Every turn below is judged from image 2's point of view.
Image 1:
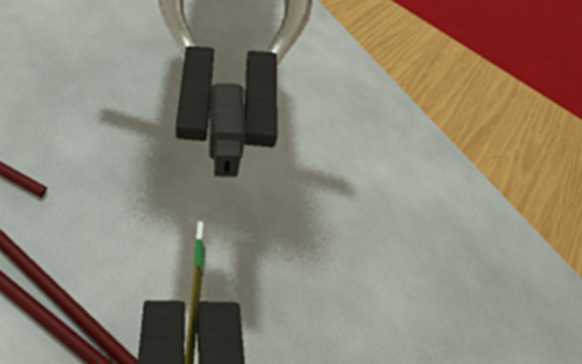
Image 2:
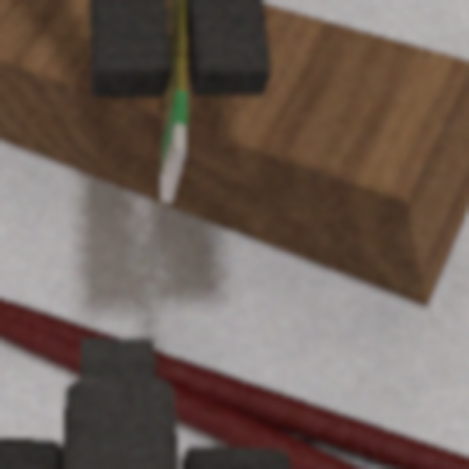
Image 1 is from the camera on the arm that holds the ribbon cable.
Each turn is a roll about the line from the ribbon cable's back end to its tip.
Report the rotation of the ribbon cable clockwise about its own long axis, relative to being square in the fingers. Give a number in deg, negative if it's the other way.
10
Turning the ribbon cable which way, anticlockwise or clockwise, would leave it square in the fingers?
Anticlockwise
